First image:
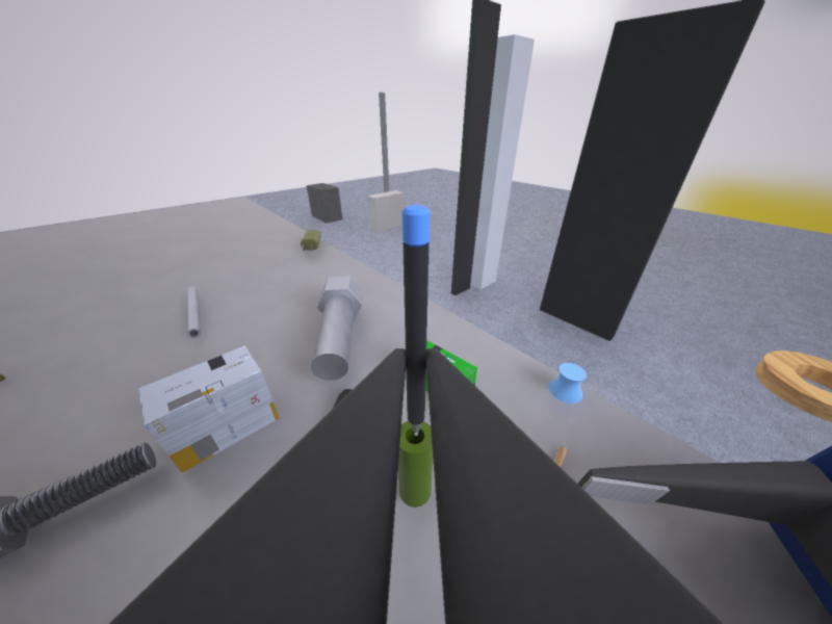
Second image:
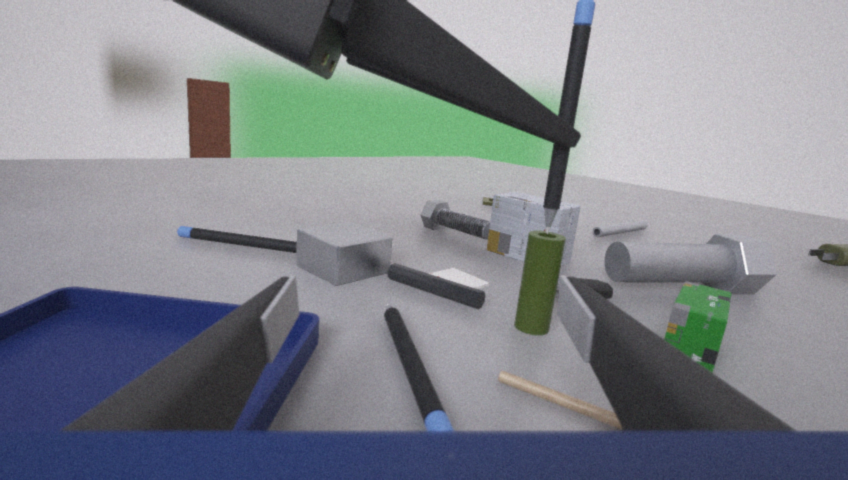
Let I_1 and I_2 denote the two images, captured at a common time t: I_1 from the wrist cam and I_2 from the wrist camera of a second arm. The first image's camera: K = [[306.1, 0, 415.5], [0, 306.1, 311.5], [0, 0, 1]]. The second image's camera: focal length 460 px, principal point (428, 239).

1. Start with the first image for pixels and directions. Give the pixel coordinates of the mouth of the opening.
(415, 435)
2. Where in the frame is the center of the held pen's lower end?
(416, 434)
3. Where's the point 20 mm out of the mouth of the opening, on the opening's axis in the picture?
(415, 407)
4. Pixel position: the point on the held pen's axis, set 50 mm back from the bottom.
(416, 353)
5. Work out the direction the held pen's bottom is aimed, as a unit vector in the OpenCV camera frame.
[0.00, 0.83, 0.55]
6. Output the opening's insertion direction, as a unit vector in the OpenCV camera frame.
[0.00, 0.83, 0.55]
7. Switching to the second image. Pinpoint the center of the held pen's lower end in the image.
(547, 233)
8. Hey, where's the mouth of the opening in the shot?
(547, 235)
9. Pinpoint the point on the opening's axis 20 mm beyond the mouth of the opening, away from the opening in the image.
(554, 195)
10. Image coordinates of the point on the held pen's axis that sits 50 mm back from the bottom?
(564, 128)
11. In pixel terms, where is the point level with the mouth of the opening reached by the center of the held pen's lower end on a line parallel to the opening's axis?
(546, 235)
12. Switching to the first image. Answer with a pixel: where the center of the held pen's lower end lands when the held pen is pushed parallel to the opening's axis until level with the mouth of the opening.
(416, 436)
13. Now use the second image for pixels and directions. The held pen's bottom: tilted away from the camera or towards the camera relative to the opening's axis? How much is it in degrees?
0°
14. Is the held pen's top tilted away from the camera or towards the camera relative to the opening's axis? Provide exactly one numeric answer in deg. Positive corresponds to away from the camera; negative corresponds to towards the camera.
0
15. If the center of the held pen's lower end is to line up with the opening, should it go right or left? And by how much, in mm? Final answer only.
right, 0.3 mm
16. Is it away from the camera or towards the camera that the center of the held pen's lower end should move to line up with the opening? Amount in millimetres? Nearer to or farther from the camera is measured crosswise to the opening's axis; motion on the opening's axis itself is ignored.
away, 0.6 mm
